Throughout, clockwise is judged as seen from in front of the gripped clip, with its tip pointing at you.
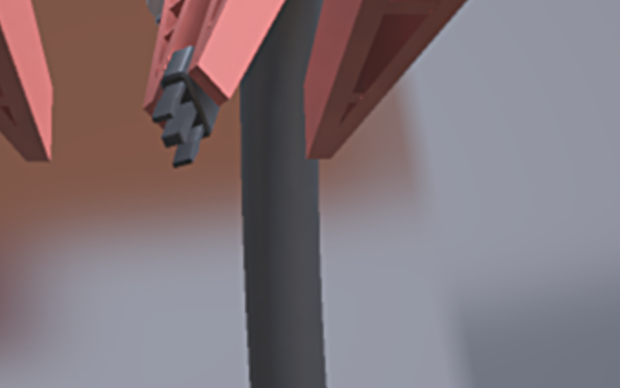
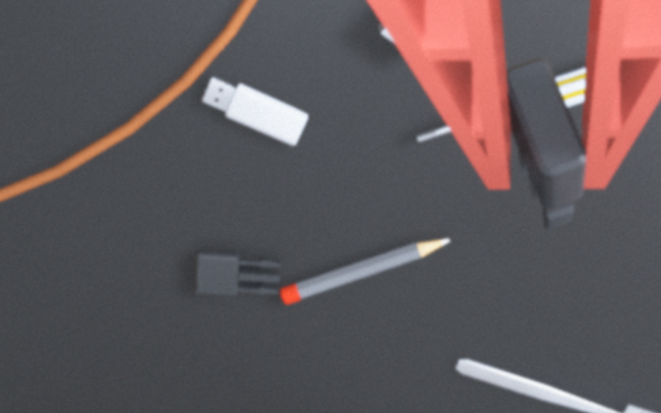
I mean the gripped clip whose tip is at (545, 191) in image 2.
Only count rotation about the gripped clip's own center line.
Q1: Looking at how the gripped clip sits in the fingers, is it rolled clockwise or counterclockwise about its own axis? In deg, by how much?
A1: clockwise, 20.7 deg
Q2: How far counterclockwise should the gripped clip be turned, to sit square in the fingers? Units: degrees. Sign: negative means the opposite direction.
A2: 20.7
